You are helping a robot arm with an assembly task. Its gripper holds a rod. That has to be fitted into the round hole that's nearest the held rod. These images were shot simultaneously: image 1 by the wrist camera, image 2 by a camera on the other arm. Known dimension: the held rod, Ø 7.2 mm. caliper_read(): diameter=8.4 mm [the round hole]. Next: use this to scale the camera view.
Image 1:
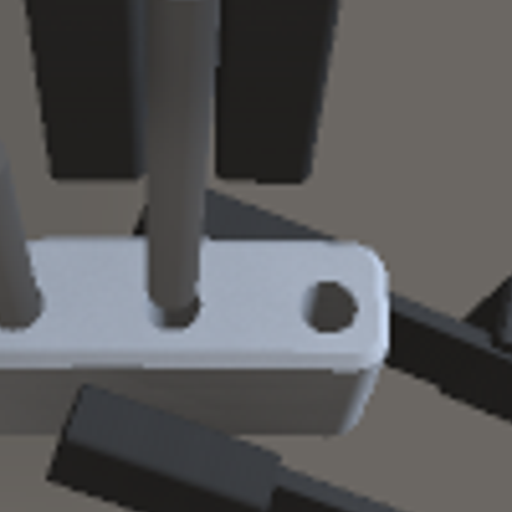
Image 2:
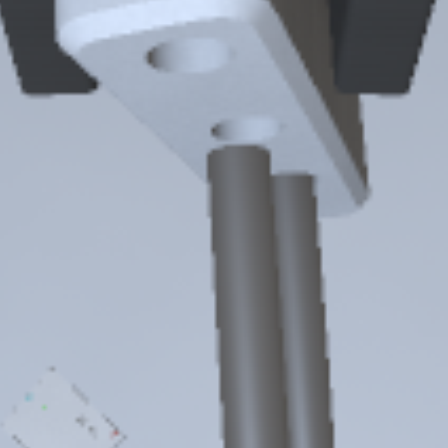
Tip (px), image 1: [172, 287]
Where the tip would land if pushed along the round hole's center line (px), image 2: [236, 131]
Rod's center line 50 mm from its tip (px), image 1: [180, 79]
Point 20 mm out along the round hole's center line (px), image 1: [171, 237]
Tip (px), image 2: [238, 155]
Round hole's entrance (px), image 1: [171, 304]
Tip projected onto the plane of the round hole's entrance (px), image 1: [172, 296]

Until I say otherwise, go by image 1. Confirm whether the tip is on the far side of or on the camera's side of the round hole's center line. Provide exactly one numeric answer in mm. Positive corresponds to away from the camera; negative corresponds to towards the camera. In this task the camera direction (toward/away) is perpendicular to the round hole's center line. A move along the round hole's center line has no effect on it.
1.3
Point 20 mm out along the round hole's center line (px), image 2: [259, 301]
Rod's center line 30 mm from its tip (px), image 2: [254, 419]
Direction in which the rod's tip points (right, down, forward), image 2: [-0.06, -1.00, 0.06]
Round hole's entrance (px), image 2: [247, 129]

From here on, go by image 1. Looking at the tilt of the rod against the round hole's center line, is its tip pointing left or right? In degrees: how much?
Left, 1°
